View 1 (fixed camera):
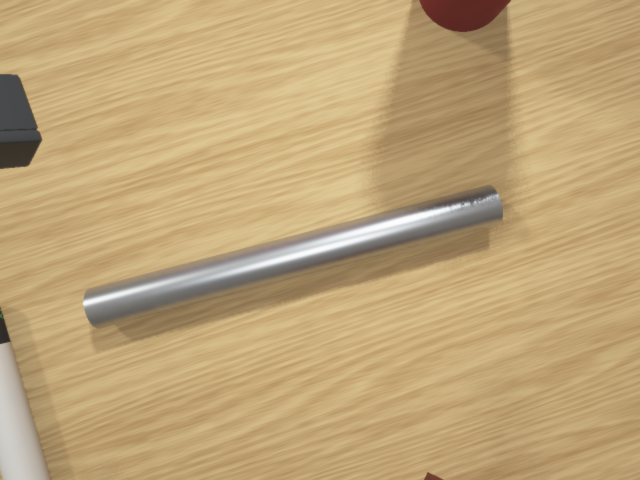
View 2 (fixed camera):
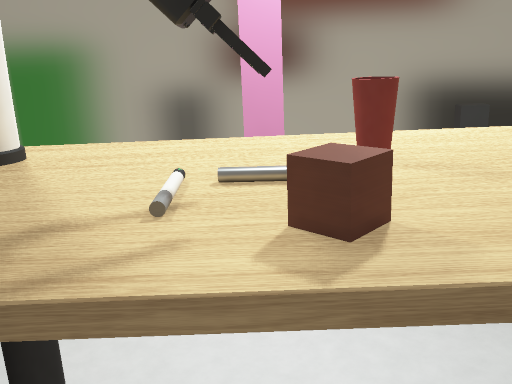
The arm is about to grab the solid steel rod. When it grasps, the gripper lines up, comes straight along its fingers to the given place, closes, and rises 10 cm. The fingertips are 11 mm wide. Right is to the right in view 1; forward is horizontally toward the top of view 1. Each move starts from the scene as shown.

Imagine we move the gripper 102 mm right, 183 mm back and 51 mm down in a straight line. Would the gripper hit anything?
No

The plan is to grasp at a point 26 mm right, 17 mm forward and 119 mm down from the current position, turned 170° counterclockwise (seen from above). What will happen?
It's held firmly, and lifts cleanly.
